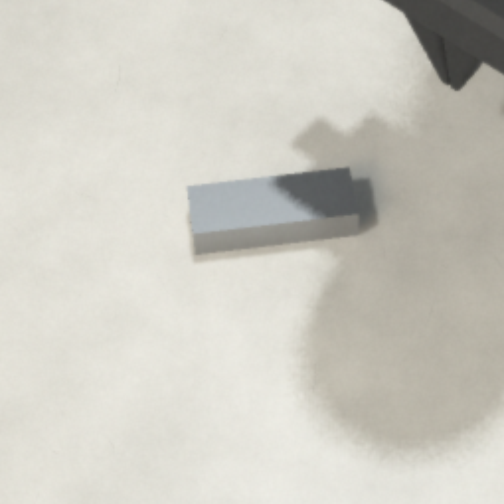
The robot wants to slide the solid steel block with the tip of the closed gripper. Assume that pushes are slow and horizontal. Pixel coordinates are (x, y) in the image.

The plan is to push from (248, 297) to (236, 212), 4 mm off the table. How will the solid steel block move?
It slides, and turns clockwise by about 35° (seen from above).
